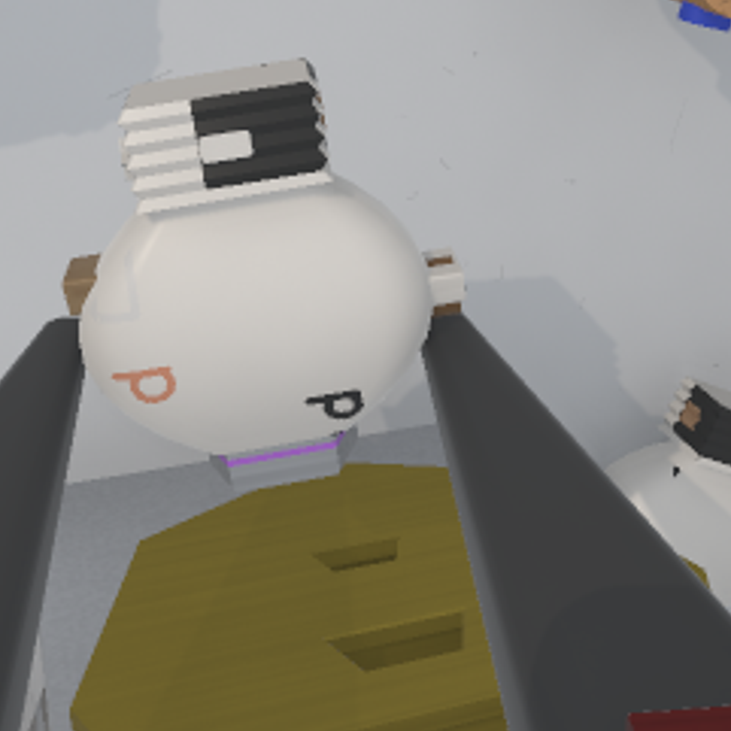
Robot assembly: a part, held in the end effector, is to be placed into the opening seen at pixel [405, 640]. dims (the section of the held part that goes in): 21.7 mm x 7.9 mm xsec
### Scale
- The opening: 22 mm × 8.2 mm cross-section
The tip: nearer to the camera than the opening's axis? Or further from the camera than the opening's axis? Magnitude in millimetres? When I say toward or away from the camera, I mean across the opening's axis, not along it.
0.6 mm nearer
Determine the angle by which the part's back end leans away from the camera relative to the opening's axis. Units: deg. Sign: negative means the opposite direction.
1.2
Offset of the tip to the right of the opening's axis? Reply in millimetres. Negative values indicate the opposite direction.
-17.3
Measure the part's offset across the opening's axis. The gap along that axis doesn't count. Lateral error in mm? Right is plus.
-17.3 mm
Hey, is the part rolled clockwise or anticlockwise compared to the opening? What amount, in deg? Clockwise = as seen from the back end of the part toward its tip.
12.7 deg clockwise
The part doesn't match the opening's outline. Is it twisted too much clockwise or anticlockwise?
clockwise
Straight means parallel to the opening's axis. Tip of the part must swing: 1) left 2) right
1
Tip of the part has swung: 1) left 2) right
2
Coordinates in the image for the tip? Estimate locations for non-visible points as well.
(286, 469)
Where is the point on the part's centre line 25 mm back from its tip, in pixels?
(257, 307)
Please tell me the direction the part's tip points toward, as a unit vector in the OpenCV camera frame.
[0.14, 0.96, 0.24]
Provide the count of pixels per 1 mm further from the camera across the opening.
4.6
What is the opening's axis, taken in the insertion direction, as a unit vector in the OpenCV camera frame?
[-0.01, 0.96, 0.26]
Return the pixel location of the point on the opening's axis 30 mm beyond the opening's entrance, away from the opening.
(408, 460)
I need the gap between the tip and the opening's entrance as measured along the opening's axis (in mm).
29.0
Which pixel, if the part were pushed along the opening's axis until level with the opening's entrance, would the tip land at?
(288, 643)
